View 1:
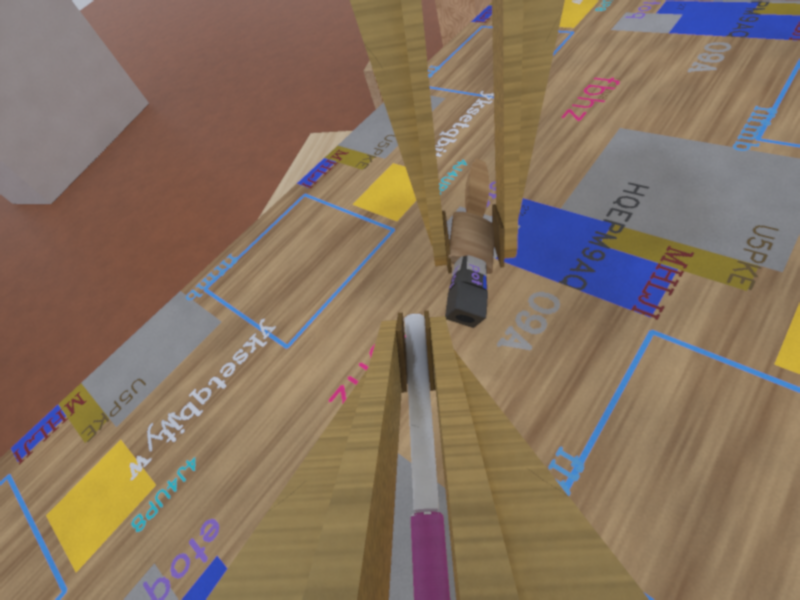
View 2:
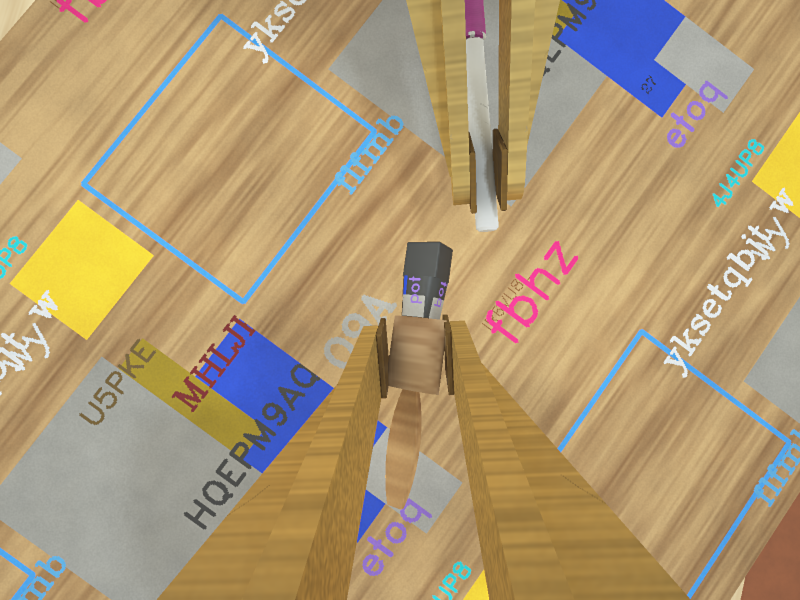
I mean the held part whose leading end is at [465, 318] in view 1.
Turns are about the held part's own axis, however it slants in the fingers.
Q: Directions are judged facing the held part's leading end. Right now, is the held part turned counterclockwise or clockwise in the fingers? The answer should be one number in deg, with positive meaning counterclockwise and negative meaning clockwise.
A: -28
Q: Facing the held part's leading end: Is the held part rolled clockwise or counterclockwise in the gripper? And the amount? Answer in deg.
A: 28° clockwise
